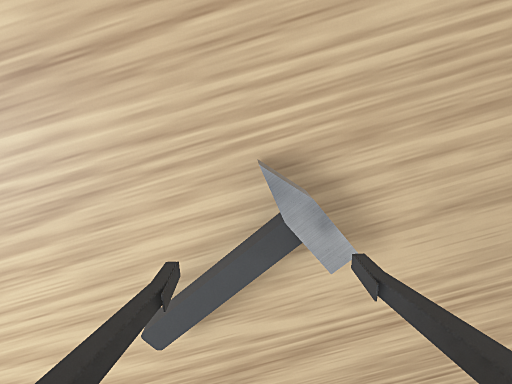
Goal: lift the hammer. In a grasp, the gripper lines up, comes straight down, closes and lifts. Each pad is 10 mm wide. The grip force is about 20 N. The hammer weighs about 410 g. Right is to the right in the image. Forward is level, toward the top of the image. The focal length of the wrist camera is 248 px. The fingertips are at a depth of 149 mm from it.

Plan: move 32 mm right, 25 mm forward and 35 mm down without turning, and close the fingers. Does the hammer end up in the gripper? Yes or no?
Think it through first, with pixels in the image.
Open fingertips: [234, 208] and [378, 203]
Their height above the table: 16 mm
Way in: clear.
The fingers overlap it by 9 mm from their tips.
Width at the pads: 33 mm
Once gripped, the pads press on it about 10° from head-on.
Weight: about 410 g
Center of mass: [299, 226], 17 mm horizontally from the middle of where it's gripped
The pads can hold that.
Answer: Yes

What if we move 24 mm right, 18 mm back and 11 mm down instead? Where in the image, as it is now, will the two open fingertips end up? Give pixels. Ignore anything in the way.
[222, 282] and [377, 275]

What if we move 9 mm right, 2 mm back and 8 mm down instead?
[198, 263] and [360, 256]
